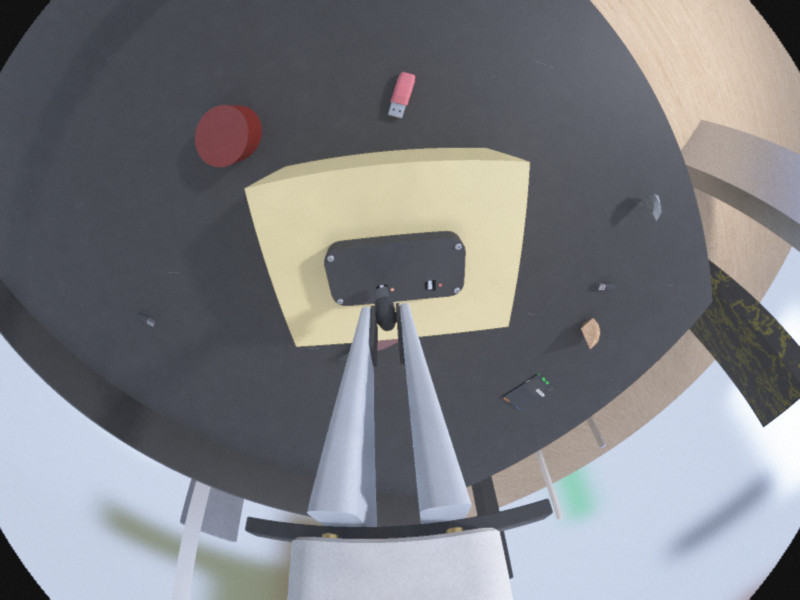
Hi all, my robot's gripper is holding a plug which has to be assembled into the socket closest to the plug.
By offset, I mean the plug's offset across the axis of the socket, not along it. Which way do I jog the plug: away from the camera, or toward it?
away

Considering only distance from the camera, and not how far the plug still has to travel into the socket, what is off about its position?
It is too close to the camera

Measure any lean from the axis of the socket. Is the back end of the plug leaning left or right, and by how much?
Right, 5°

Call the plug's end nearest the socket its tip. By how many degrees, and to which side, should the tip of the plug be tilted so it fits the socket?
5° to the right
